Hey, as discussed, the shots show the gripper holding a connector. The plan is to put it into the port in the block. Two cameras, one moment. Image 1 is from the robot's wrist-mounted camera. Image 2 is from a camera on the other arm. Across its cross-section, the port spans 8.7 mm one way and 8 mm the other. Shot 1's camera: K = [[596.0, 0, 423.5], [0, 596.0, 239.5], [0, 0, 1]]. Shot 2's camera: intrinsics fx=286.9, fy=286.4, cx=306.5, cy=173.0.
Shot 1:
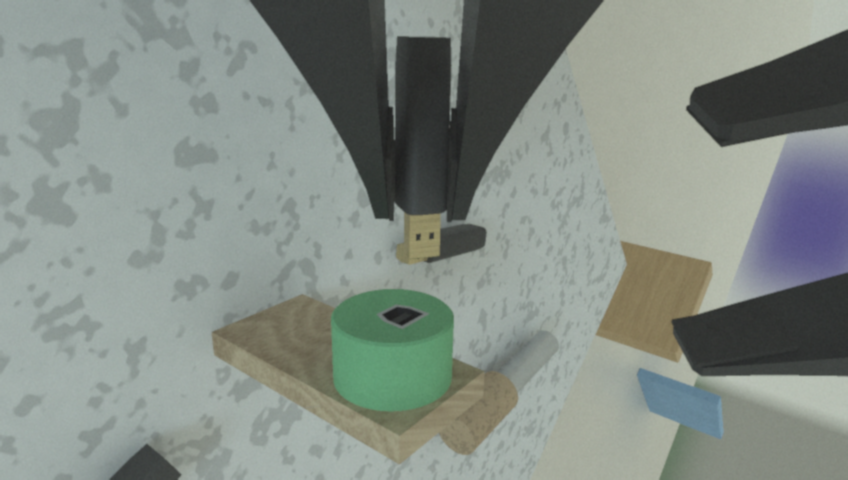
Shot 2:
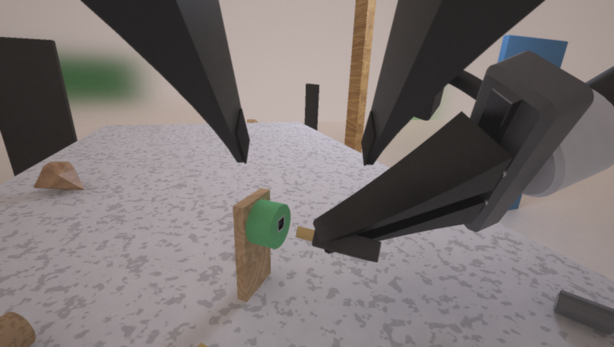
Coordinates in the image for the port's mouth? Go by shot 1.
x=401, y=315

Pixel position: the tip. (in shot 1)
x=419, y=253

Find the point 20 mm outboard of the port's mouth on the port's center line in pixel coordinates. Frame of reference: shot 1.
x=401, y=242

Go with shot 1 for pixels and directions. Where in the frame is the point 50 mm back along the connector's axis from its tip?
x=423, y=47

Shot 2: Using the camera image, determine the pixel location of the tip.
x=298, y=231

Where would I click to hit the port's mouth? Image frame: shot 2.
x=281, y=224

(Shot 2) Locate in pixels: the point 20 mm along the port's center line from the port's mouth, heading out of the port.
x=307, y=230

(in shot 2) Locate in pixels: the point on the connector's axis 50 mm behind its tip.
x=375, y=251

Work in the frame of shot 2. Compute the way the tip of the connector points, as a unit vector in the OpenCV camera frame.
[-0.93, -0.16, 0.35]

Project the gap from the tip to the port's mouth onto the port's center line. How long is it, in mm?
15.7 mm

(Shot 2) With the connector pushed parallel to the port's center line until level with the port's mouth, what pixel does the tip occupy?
x=277, y=226

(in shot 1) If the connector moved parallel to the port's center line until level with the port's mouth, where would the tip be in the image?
x=418, y=308

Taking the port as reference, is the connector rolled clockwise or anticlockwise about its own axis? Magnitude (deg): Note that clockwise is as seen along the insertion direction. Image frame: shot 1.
clockwise, 31 degrees

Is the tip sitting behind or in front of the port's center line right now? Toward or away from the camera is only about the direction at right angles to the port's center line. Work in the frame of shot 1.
behind

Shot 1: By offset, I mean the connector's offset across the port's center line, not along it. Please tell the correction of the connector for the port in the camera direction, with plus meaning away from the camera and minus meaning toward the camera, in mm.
-4.1 mm

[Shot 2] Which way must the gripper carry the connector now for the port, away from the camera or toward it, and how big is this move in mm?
Away from the camera, 5.6 mm.
